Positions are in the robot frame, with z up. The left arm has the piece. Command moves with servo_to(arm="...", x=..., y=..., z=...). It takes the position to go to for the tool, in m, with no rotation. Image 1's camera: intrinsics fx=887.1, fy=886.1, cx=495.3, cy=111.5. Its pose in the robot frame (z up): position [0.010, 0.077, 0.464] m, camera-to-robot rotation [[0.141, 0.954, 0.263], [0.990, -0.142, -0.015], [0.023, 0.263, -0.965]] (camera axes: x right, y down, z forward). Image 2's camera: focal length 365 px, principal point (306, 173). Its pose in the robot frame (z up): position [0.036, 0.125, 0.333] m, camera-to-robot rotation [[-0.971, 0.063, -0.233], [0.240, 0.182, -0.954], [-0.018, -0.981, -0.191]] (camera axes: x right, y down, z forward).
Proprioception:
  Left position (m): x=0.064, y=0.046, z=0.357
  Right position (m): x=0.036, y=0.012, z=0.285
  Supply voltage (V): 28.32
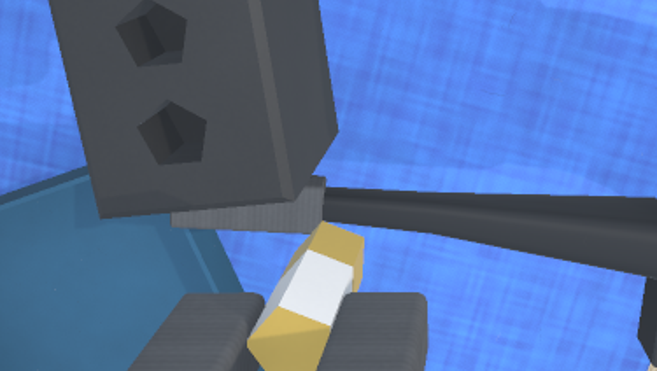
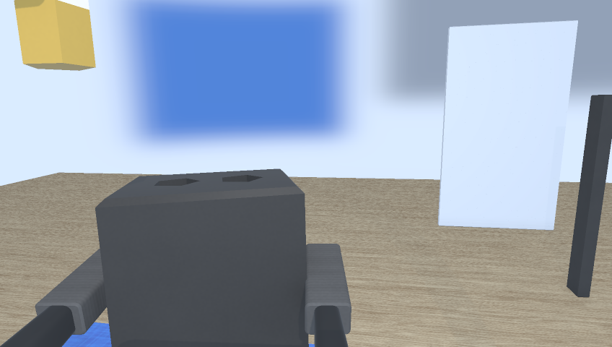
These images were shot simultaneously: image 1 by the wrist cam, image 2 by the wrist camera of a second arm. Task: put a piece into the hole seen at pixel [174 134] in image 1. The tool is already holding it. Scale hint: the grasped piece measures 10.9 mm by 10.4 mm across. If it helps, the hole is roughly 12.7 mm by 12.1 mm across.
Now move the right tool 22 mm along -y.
servo_to(arm="right", x=0.036, y=-0.010, z=0.285)

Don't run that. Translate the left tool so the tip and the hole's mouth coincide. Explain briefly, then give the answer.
Now at x=0.064, y=0.046, z=0.357
Move by x=-0.015, y=-0.030, z=-0.029
x: 0.064 - 0.015 = 0.049
y: 0.046 - 0.030 = 0.016
z: 0.357 - 0.029 = 0.328
Final answer: servo_to(arm="left", x=0.049, y=0.016, z=0.328)
